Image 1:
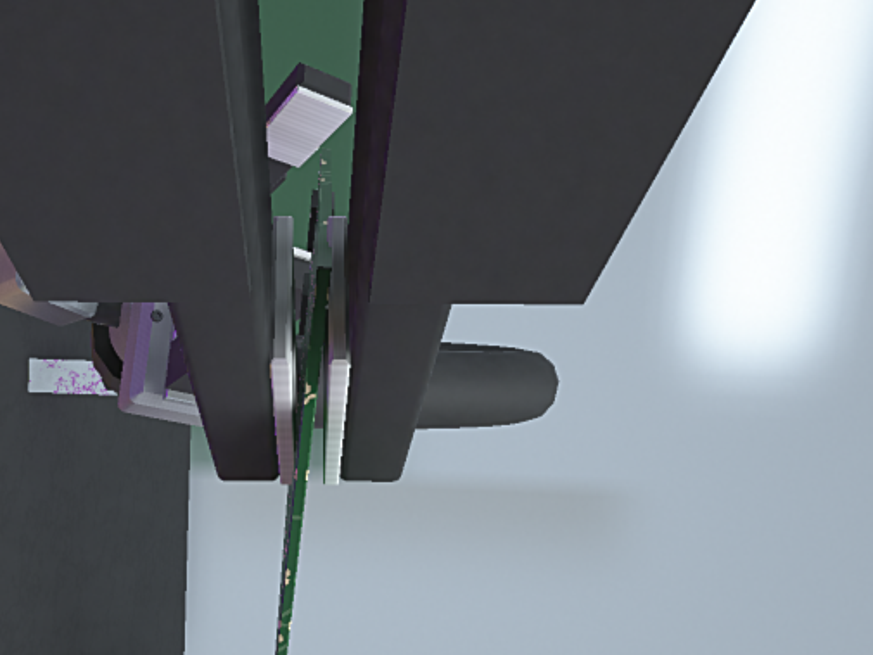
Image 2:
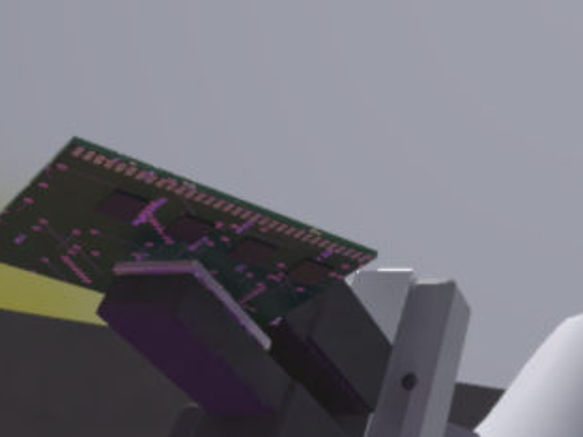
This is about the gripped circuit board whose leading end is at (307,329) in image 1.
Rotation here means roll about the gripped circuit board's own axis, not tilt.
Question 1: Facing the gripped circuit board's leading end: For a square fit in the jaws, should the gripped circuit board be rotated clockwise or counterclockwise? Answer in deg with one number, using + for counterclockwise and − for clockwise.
-5
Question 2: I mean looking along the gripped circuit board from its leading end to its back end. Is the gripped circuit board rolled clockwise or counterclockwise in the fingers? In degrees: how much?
5° counterclockwise
